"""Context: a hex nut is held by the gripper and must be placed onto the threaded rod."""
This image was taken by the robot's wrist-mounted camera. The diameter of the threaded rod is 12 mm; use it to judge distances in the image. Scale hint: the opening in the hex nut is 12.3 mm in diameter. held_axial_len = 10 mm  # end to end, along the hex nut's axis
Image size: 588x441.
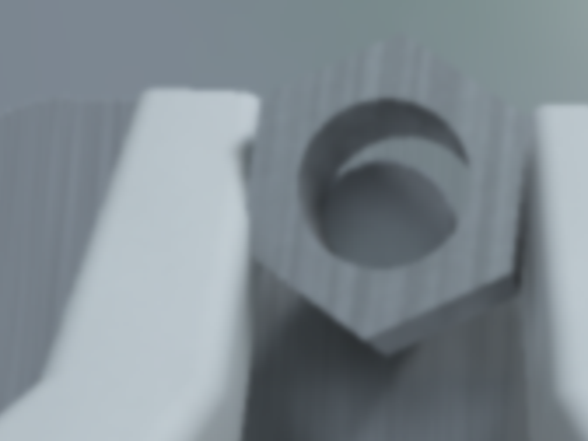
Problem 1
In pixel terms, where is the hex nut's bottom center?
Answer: (403, 214)
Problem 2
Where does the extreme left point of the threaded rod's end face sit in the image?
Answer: (312, 227)
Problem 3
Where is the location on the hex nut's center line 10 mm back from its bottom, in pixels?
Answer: (383, 183)
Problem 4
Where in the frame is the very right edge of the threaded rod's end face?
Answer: (456, 228)
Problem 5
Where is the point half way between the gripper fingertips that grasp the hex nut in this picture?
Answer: (395, 163)
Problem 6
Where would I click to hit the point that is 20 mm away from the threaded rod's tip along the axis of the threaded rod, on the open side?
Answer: (375, 158)
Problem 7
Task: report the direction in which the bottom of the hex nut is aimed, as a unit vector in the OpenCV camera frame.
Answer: [0.09, 0.18, 0.98]
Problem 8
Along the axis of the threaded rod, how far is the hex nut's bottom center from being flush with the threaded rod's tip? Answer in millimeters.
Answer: Unclear from nearly end-on: roughly 0 to 8 mm. A side view would settle it.
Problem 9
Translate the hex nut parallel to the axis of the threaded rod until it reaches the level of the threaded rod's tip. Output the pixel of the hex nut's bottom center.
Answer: (404, 224)
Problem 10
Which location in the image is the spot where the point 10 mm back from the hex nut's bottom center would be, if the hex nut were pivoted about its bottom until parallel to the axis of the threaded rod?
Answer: (401, 180)
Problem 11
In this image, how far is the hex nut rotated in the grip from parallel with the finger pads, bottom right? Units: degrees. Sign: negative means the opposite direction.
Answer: 9
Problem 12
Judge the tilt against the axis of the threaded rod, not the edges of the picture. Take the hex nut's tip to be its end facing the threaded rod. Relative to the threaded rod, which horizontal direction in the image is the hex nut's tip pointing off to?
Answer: Right
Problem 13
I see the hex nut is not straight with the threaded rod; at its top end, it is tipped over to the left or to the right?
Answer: It is tipped to the left.
